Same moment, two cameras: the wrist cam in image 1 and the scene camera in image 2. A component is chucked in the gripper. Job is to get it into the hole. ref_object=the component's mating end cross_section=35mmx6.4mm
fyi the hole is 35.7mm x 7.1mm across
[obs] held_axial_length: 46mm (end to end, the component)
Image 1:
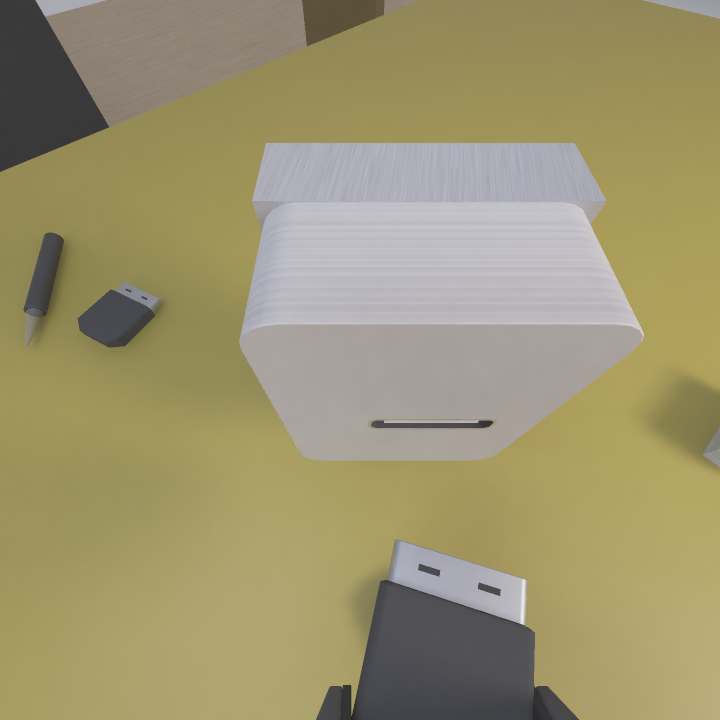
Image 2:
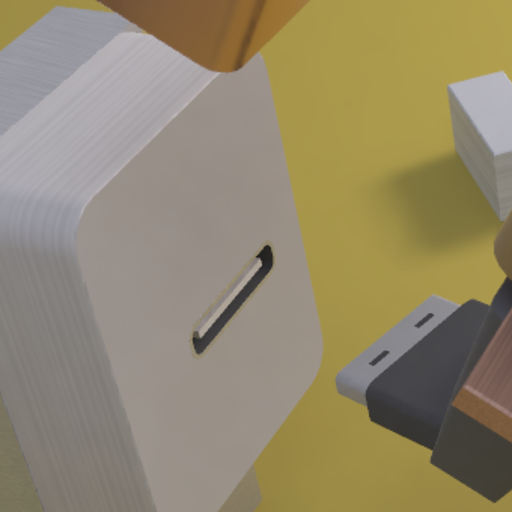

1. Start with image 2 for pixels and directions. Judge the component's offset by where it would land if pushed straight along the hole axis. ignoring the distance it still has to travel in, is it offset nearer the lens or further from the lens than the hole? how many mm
further from the lens, 10.6 mm

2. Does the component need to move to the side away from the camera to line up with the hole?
No

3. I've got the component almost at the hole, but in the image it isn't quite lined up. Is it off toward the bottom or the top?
bottom

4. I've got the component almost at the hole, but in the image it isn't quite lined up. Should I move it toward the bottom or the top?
top

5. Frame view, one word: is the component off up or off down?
down

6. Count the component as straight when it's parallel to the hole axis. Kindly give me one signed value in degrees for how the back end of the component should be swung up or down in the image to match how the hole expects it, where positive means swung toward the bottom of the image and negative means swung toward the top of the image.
-11°

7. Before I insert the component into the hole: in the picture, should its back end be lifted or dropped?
Lifted

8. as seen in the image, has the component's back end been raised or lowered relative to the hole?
it's been lowered.

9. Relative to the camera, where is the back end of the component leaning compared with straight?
Toward the camera
